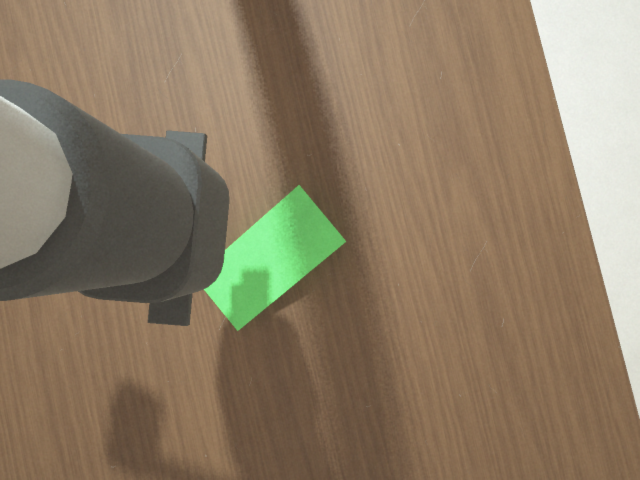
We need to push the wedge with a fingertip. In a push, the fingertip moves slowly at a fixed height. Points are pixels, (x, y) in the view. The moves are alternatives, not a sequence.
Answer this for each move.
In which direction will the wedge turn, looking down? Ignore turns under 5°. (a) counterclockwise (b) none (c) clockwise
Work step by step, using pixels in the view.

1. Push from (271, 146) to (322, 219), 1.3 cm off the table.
Center of mass: (283, 248)
Looking along the push, its line passes 4.0 cm left of the center of mass.
Pushing on the left turns it clockwise.
Answer: c

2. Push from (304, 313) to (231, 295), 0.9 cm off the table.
Center of mass: (283, 248)
Looking along the push, its line passes 4.8 cm left of the center of mass.
Pushing on the left turns it clockwise.
Answer: c

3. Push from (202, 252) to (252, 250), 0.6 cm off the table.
Center of mass: (283, 248)
Looking along the push, its line passes 0.2 cm right of the center of mass.
The fingertip meets that side 52° from head-on, so it slides along it, and the force ends up right of the center of mass.
That turns it counterclockwise.
Answer: a
